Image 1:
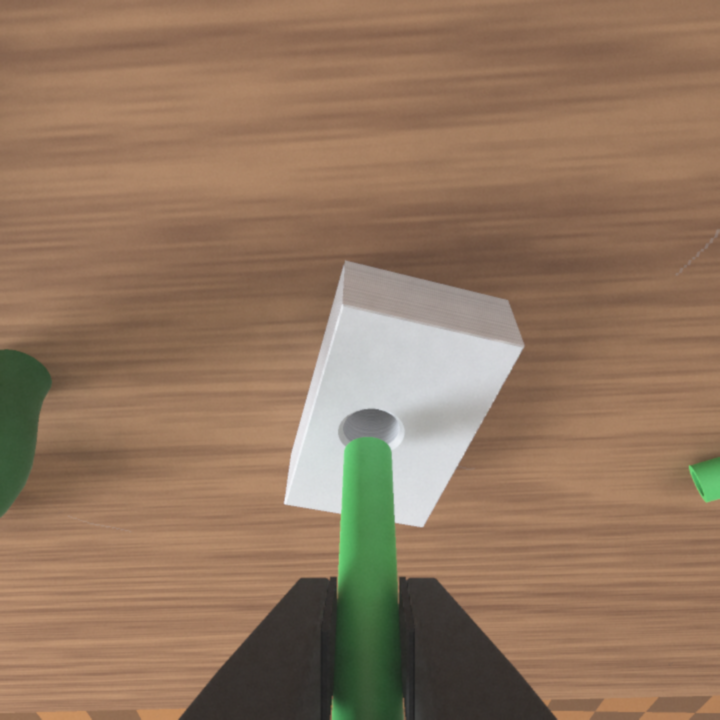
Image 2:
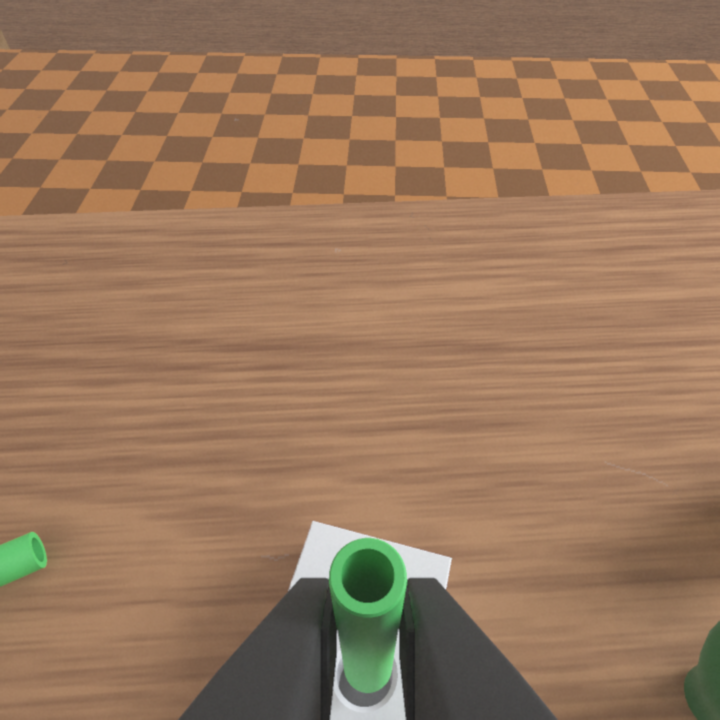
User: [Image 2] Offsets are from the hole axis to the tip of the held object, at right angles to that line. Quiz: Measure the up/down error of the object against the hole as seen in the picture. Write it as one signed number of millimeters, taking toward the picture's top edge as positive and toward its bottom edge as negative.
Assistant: +0.7 mm
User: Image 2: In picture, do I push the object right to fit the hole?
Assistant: No
